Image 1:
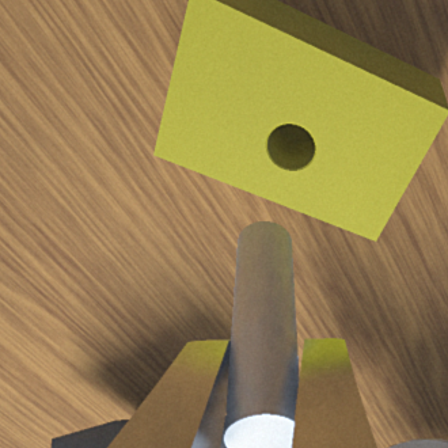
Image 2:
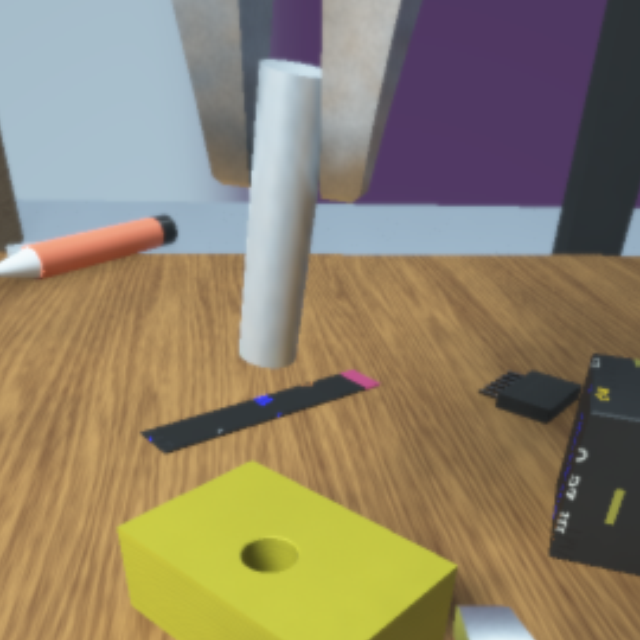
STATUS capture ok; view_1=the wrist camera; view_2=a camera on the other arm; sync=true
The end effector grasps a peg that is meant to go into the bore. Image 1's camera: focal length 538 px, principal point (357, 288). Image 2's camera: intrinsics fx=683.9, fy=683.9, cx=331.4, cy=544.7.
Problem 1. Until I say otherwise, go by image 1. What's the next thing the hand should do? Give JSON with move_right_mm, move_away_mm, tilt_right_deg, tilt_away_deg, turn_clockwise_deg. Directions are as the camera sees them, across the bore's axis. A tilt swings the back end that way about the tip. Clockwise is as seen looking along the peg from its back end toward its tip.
{"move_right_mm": 0.2, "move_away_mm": 0.8, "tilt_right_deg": -8, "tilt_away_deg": 0, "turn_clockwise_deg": 0}
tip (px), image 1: (265, 243)
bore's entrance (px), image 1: (291, 147)
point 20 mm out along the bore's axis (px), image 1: (281, 183)
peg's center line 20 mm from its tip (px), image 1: (264, 314)
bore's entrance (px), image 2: (270, 553)
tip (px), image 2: (267, 353)
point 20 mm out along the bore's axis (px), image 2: (268, 476)
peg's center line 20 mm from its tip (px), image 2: (279, 241)
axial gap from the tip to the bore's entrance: 45.8 mm
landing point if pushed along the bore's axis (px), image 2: (271, 551)
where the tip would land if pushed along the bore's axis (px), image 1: (291, 144)
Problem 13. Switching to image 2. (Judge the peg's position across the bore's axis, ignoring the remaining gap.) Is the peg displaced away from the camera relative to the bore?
Yes
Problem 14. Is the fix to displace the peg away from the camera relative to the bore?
No
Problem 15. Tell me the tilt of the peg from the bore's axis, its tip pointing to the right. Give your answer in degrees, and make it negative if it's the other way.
-6
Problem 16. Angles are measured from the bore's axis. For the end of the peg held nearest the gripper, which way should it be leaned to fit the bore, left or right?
left
